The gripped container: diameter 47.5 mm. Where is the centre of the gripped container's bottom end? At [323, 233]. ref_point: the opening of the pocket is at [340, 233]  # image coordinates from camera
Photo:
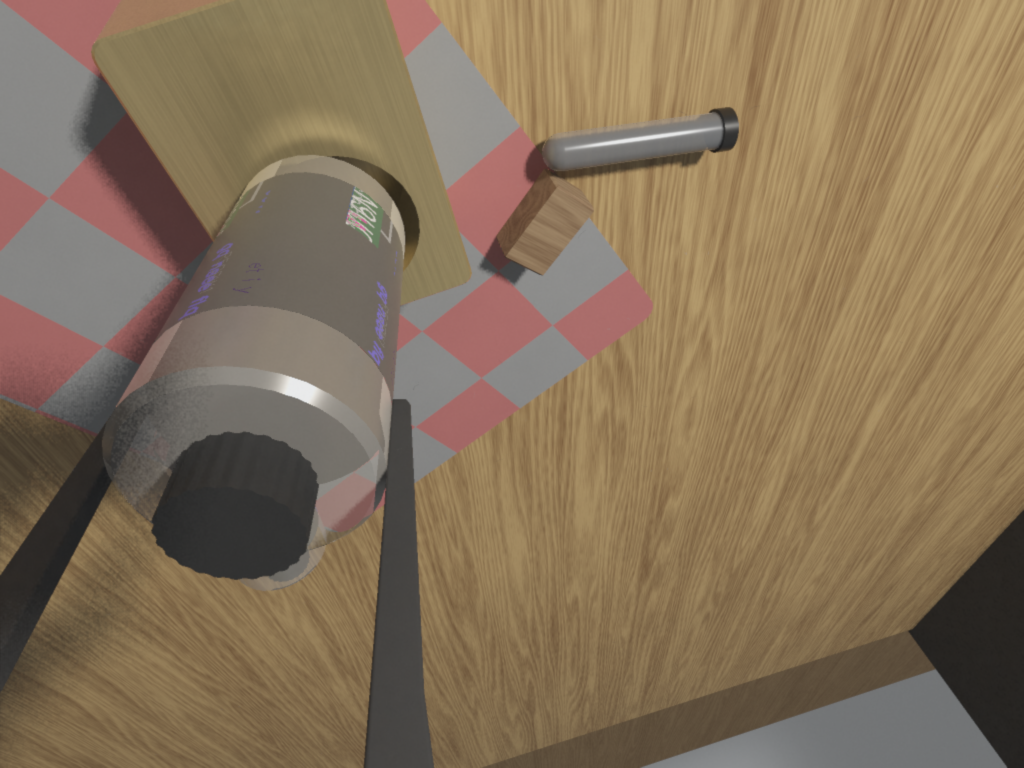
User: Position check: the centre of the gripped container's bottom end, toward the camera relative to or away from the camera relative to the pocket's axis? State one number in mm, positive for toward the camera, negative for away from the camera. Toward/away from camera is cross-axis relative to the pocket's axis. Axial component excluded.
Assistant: 3.6
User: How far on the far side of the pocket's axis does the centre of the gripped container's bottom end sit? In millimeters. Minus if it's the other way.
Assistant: -3.6
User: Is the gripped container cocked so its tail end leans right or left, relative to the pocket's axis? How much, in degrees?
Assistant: left, 10°
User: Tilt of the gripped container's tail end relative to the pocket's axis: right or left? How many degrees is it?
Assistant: left, 10°
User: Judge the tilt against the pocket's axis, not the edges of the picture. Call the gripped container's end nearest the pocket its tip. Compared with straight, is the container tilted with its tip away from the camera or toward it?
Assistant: It's tilted with its tip away from the camera.
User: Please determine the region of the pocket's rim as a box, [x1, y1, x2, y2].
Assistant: [255, 156, 419, 298]
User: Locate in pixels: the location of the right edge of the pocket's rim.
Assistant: [419, 228]
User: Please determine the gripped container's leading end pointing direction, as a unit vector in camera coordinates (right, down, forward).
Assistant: [-0.10, -0.63, 0.77]
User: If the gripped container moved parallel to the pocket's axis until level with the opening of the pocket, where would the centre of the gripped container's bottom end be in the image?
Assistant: [322, 223]
